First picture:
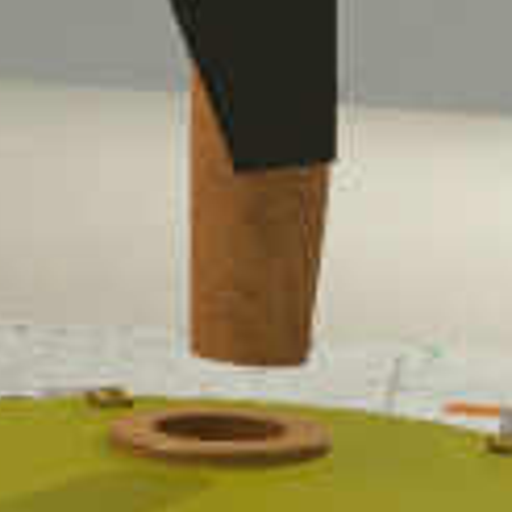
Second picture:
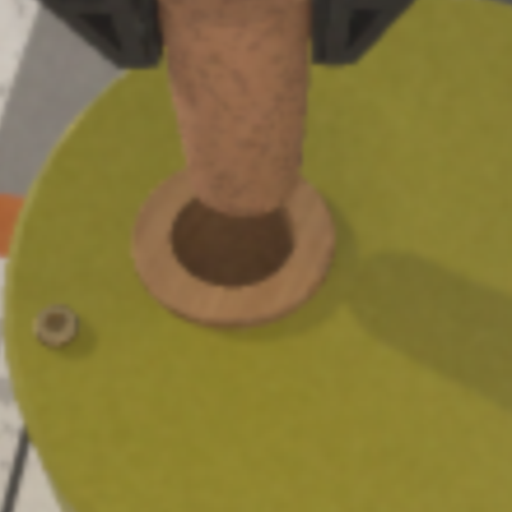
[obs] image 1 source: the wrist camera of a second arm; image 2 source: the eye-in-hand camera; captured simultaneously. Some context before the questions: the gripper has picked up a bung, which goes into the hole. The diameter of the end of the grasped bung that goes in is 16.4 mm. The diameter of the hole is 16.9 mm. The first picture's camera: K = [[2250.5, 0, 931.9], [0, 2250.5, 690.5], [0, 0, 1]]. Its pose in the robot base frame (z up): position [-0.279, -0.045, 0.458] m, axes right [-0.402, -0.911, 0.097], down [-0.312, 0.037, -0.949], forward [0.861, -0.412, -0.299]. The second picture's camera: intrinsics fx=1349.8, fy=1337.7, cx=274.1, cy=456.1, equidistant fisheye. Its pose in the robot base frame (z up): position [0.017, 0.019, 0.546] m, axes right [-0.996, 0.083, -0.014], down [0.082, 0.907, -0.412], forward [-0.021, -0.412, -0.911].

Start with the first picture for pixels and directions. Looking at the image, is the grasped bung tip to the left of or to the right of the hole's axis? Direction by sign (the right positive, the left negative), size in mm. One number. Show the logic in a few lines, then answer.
Tip at (249, 357), hole at (221, 427)
Gap along the axis ≈ 9.6 mm
Pushed straight in, it lands at (249, 431)
Its miss has a component of 28.0 px to the right
Scale that way ≈ 8.19 px/mm
Offset = 28.0 / 8.19 = 3.4 mm
So: 3.4

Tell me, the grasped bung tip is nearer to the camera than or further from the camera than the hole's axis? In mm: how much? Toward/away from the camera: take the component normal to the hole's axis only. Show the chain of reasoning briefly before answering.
The first picture: tip at (249, 357), hole at (221, 427)
The second picture: tip at (245, 172), hole at (233, 234)
Let g be the gap along the axis, d the offset away from the first picture's camera, and s the offset to the right in the first picture
s ≈ 3.4 mm
In the first picture it looks 9.0 mm out along the axis: 0.98 g + 0.21 d = 9.0
In the second picture it looks 2.1 mm across the axis (right is positive): -0.99 d + 0.12 s = 2.1
Solving: g = 9.5 mm, d = -1.7 mm
So: Nearer, 1.7 mm
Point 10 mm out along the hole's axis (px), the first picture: (221, 350)
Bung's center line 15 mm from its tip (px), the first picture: (256, 237)
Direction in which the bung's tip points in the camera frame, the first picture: [-0.14, 0.95, 0.28]
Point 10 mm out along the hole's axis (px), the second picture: (230, 191)
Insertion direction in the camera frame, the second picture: [0.01, 0.41, 0.91]
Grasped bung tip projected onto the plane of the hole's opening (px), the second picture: (247, 214)
